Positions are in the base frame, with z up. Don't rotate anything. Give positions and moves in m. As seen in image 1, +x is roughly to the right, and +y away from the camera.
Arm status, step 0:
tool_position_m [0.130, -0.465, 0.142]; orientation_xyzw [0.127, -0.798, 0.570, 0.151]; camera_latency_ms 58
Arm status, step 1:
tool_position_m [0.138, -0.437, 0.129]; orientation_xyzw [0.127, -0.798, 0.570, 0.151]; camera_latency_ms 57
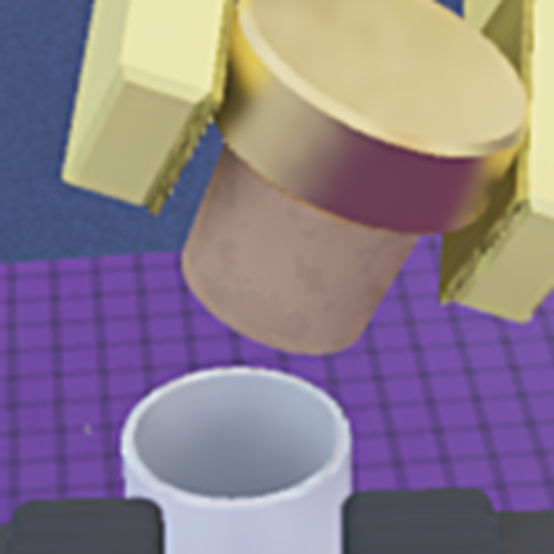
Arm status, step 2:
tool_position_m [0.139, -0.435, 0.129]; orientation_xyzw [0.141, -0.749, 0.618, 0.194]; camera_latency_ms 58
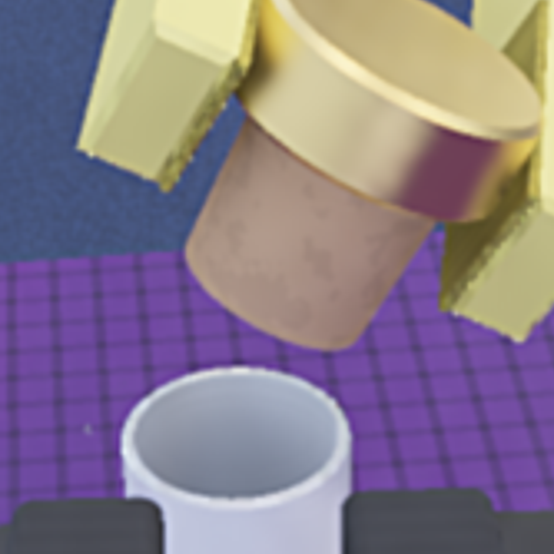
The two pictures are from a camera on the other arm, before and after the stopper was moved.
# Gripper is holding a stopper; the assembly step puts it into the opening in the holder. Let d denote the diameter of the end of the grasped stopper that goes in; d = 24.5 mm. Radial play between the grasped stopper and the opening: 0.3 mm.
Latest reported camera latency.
58 ms
